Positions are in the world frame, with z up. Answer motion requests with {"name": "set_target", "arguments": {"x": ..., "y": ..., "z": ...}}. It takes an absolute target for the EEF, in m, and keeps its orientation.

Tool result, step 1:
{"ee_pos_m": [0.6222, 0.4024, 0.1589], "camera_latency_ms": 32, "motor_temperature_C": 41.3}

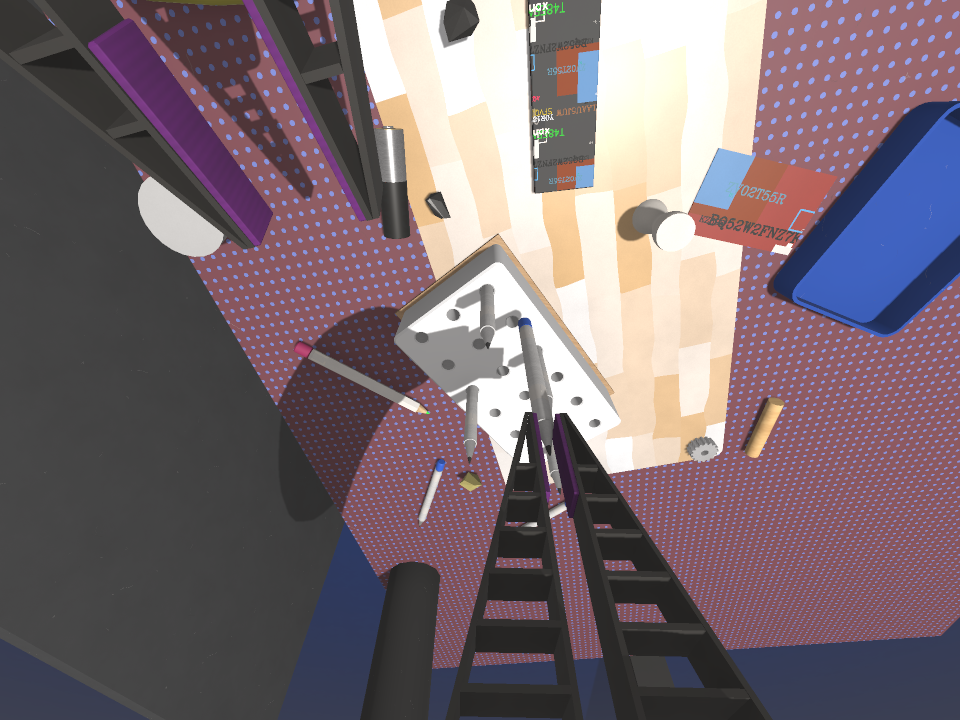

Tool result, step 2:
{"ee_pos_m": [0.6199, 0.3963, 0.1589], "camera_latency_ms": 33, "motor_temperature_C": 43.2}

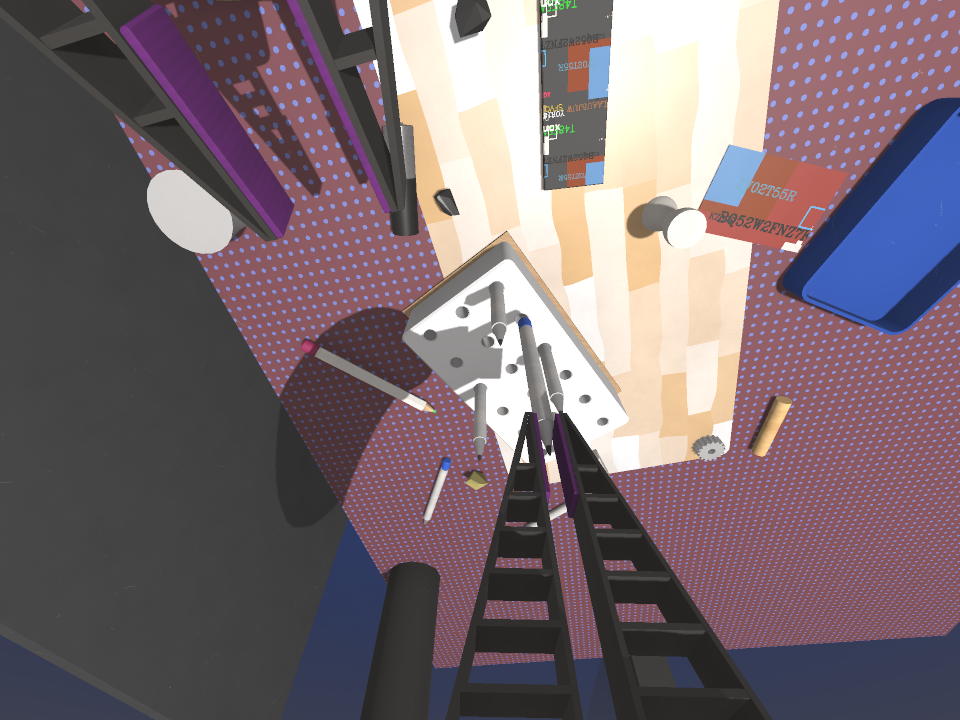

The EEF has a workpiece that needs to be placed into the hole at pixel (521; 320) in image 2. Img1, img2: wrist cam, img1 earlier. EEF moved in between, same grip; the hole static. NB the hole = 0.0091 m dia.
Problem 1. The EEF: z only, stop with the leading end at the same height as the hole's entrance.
{"name": "set_target", "arguments": {"x": 0.6199, "y": 0.3963, "z": 0.1431}}
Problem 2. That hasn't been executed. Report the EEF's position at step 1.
[0.6222, 0.4024, 0.1589]
